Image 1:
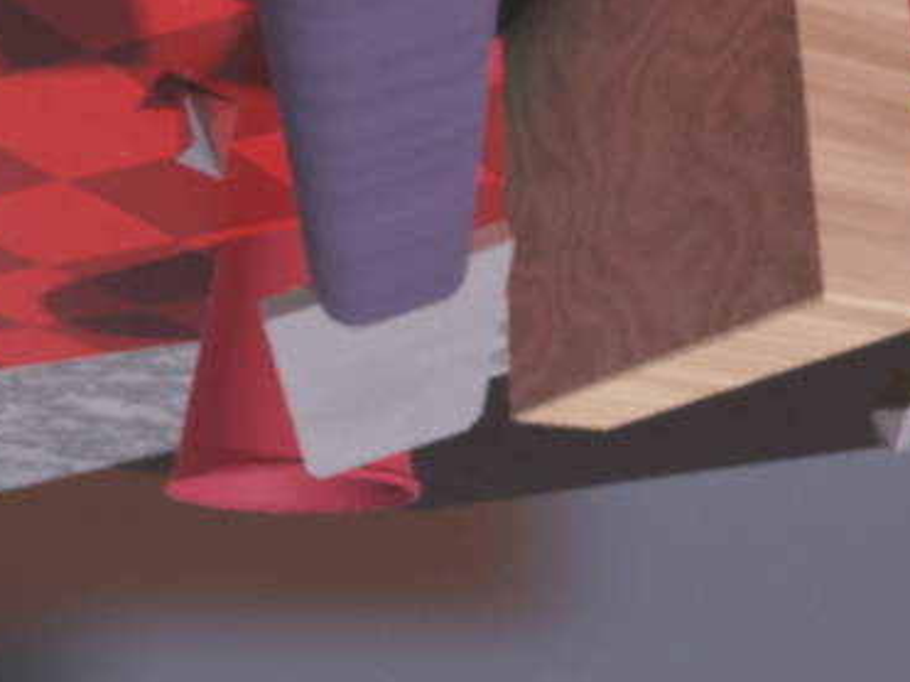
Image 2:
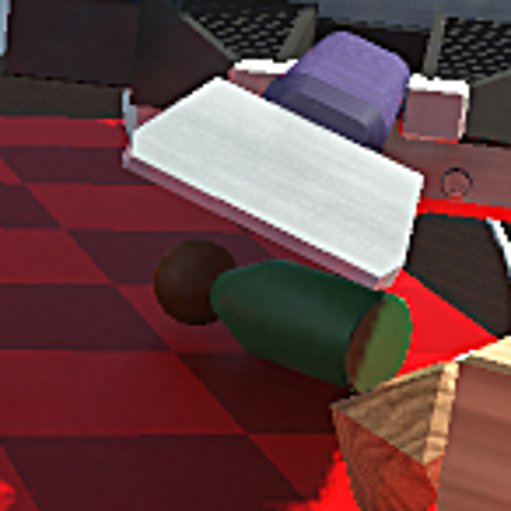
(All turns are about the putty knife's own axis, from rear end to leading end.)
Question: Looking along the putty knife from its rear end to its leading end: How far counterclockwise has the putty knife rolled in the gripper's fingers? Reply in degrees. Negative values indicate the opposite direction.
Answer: 19.3
